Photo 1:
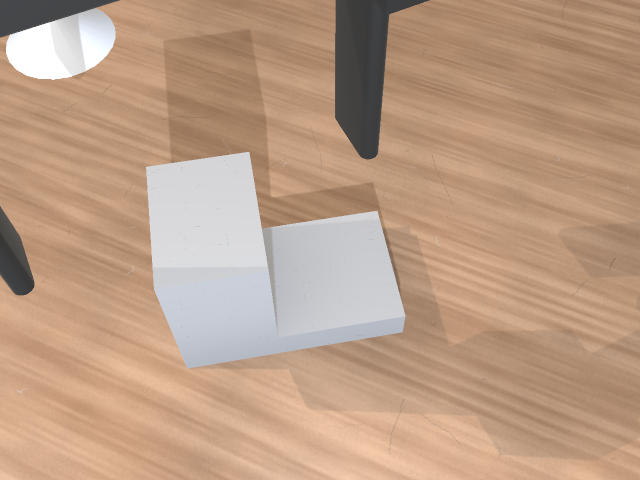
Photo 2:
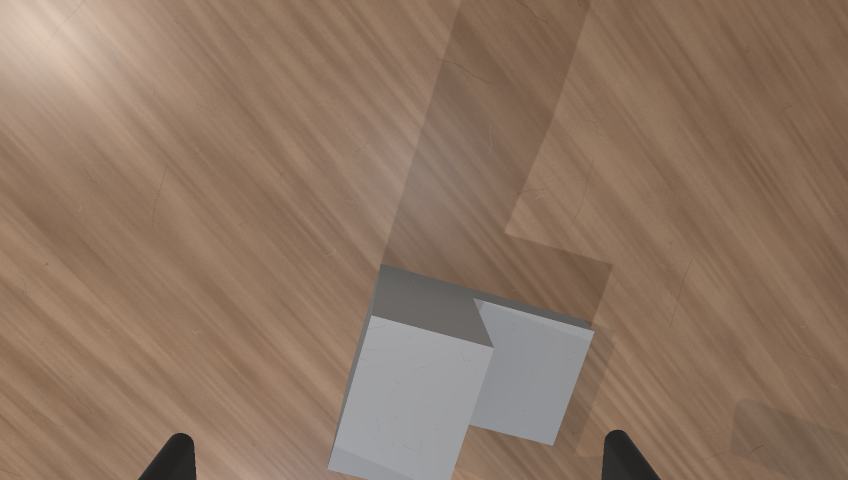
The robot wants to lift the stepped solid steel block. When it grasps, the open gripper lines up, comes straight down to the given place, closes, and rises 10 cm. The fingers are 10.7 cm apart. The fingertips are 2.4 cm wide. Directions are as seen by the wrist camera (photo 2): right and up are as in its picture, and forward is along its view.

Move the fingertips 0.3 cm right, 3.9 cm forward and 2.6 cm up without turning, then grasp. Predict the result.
It swings in the fingers, since they grip too far from its center of mass.

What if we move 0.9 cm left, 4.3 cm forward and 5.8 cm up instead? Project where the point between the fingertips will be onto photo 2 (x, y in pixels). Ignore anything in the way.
[382, 247]

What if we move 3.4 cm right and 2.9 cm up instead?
[529, 358]

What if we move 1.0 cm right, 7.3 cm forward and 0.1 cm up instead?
[434, 389]

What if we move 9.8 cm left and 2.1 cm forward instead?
[81, 440]
